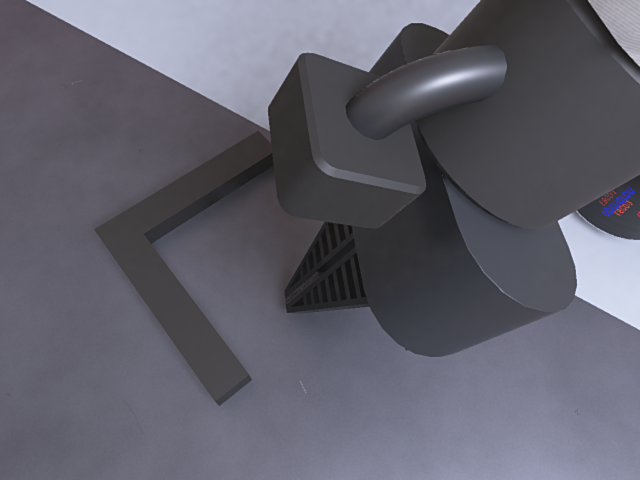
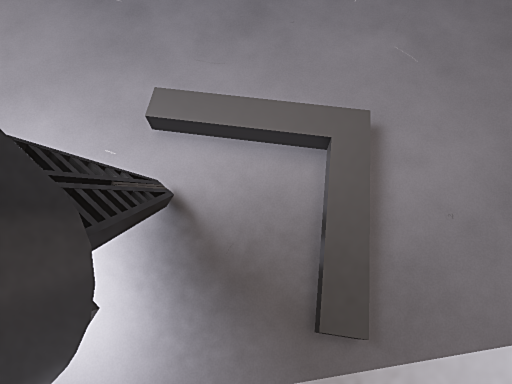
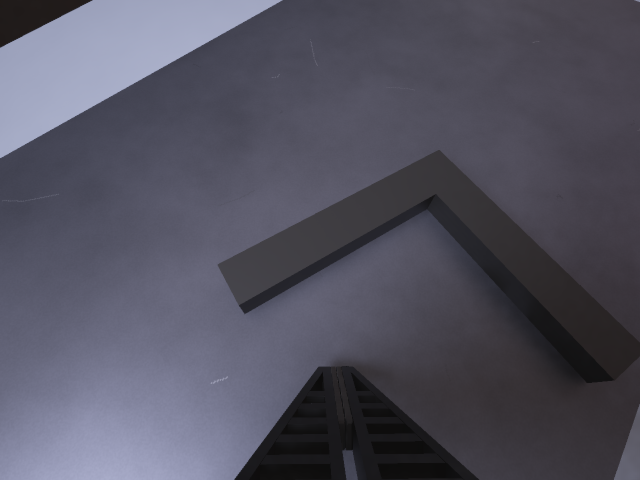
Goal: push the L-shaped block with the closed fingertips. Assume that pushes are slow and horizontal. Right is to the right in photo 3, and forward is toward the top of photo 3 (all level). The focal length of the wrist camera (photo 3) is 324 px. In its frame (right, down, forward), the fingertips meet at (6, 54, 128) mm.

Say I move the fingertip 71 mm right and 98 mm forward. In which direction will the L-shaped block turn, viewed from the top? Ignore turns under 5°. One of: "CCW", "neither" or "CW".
neither
